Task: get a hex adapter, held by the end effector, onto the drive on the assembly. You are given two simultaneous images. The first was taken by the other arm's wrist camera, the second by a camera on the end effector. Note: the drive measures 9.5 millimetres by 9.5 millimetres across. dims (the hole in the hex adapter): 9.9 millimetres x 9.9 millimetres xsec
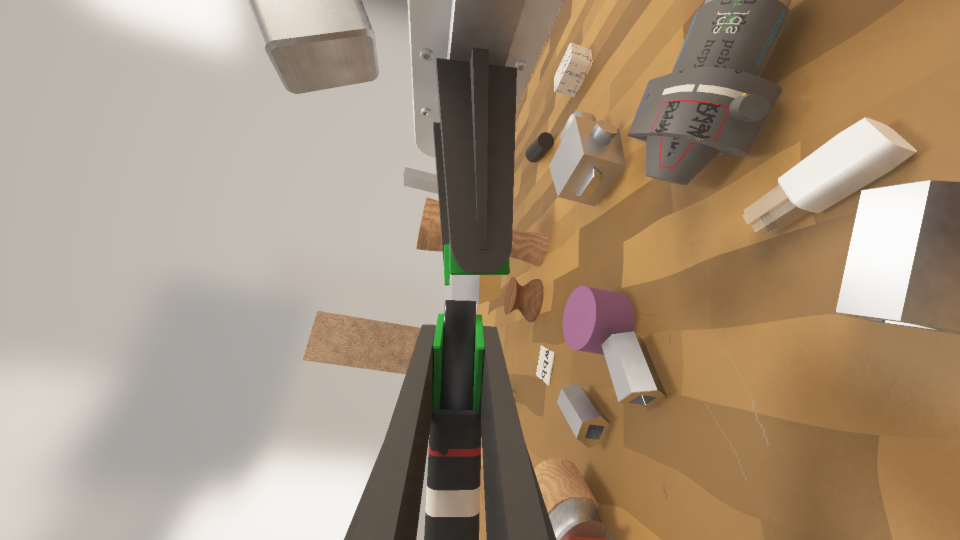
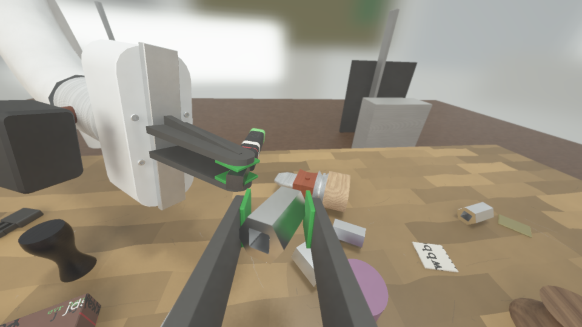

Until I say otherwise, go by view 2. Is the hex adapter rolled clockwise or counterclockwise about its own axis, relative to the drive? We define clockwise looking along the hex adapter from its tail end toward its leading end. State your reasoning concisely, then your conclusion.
Across its leading end, its midline runs from (273, 199) to (308, 208)
Matched to the drive, that would run from (273, 197) to (307, 210)
So it's rolled about 7° counterclockwise
Answer: counterclockwise
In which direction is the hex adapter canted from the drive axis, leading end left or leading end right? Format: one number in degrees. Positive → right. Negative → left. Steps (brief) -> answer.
Leading end at (290, 203)
30 mm back along its center line: (262, 236)
If it were straight, that would be at (292, 245)
The difference has a component of 29.6 px left
At about 2.31 px/mm, that's 29.6 / 2.31 = 12.8 mm
Its tail end leans asin(12.8 / 30) = 25° that way, so its leading end points right
Answer: 25
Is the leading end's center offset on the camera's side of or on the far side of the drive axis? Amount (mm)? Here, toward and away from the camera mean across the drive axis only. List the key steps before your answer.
View 2: leading end at (290, 203), drive at (234, 182)
View 1: leading end at (474, 294), drive at (460, 301)
Let g be the gap along the axis, d the offset away from view 2's camera, and s the offset to the right in view 2
s ≈ 33.3 mm
In view 2 it looks -1.6 mm out along the axis: 0.54 g + 0.81 d - 0.23 s = -1.6
In view 1 it looks 3.2 mm out along the axis: 1.0 g - 0.07 s = 3.2
Solving: g = 5.5 mm, d = 3.8 mm
Answer: far side, 3.8 mm
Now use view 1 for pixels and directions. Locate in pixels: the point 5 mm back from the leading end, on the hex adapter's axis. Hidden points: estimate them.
(474, 283)
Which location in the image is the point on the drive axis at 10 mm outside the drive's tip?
(461, 270)
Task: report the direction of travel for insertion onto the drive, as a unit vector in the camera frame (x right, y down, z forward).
[-0.03, 0.98, -0.17]
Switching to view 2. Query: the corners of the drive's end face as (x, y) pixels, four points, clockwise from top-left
(226, 174), (243, 176), (242, 191), (225, 188)
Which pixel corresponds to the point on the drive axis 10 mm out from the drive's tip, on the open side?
(229, 192)
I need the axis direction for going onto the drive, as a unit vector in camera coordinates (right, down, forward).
[-0.03, -0.40, 0.92]
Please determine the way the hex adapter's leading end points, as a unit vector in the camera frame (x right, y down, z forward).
[0.39, -0.28, 0.88]
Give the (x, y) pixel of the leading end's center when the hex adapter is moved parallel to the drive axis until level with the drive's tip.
(289, 198)
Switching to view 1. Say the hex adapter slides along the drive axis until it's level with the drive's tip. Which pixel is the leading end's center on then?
(473, 307)
